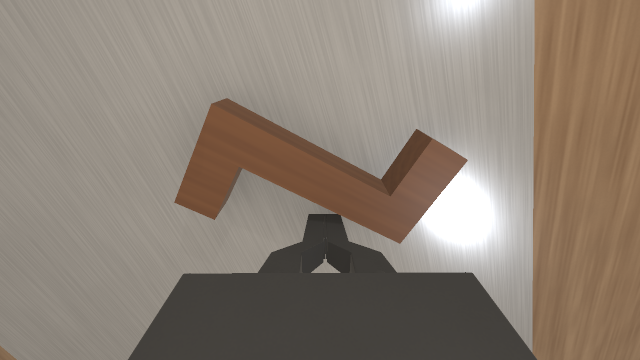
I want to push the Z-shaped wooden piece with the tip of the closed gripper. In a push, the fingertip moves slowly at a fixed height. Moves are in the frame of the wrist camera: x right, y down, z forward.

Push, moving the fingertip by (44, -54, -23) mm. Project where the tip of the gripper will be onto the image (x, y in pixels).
(424, 112)

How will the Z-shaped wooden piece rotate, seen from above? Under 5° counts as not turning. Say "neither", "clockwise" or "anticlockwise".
anticlockwise

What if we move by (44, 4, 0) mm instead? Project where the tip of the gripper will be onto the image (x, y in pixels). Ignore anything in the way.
(406, 232)

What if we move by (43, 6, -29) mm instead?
(425, 248)
